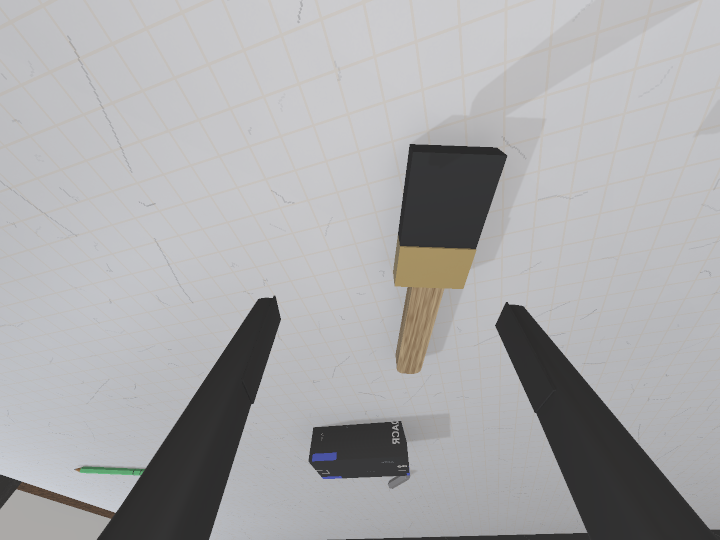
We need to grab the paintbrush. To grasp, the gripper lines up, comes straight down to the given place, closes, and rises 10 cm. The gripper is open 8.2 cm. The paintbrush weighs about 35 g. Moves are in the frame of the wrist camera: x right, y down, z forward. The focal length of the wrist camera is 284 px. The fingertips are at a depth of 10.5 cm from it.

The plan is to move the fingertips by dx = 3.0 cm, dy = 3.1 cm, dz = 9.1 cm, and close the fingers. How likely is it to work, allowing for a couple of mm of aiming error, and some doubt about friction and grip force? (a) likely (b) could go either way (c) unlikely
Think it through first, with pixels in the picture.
Open fingertips: [359, 334] and [478, 338]
Their height above the table: 0.4 cm
Way in: clear.
The fingers overlap it by 0.8 cm from their tips.
Width at the pads: 1.8 cm
Once gripped, the pads press on it head-on.
Weight: about 35 g
Center of mass: [428, 274], 5.6 cm horizontally from the middle of where it's gripped
The pads can hold that.
Answer: a

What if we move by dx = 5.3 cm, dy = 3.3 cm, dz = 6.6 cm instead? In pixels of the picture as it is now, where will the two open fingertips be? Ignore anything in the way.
[398, 348] and [534, 352]

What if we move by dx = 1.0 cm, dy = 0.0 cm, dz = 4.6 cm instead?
[321, 297] and [475, 301]
